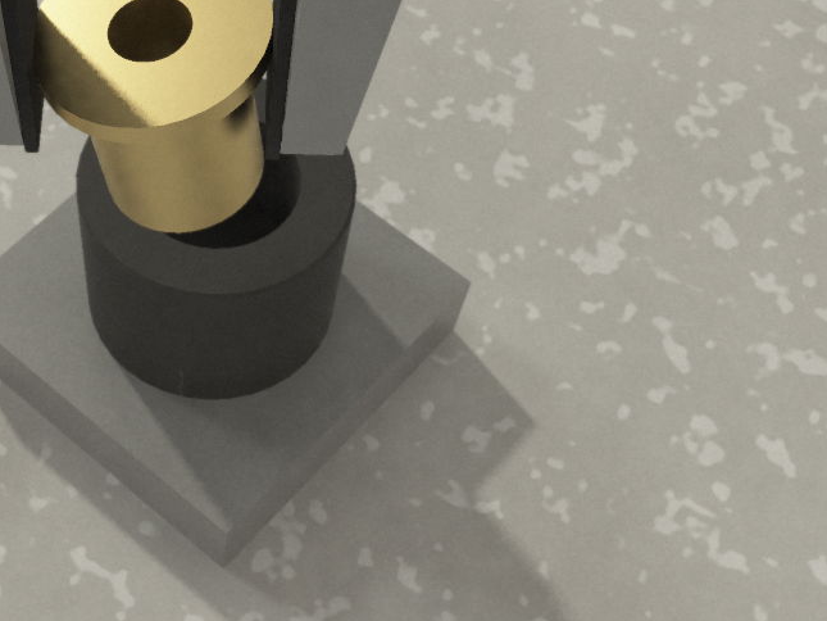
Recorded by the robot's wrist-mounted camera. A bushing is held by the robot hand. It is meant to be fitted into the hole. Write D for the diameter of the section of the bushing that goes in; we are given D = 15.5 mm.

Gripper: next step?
Tilt the bushing's top 9° to the right, pivoting on its leading end. Shift the bushing 3 mm to the right and 8 mm further from the camera. Then guide it straight in.
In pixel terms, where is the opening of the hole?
(216, 177)
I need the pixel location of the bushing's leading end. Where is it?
(184, 166)
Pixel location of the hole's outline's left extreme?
(131, 175)
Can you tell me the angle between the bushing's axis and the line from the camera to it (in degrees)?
39°
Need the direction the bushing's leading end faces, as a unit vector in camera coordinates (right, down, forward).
[0.16, 0.40, 0.90]
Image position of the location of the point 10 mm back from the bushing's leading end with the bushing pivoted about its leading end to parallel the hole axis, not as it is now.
(185, 94)
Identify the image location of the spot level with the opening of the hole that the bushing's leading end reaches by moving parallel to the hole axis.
(184, 237)
